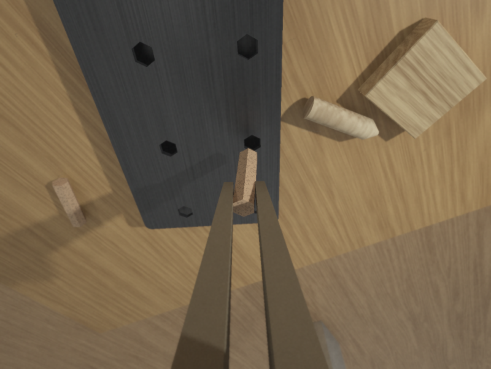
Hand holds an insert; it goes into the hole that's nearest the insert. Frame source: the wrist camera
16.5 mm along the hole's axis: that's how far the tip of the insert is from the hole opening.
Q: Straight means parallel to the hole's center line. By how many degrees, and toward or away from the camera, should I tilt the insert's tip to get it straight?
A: 2 degrees, away from the camera.
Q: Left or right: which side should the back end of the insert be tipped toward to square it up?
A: Right
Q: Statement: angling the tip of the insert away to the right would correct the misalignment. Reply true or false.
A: false
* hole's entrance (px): [252, 143]
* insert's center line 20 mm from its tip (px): [246, 176]
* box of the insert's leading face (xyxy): [239, 148, 256, 164]
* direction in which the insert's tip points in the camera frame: [0.06, -0.64, 0.76]
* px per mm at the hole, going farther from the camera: 1.3
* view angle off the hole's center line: 29 degrees
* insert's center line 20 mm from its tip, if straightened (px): [249, 175]
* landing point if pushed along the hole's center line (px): [247, 143]
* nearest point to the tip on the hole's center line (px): [253, 156]
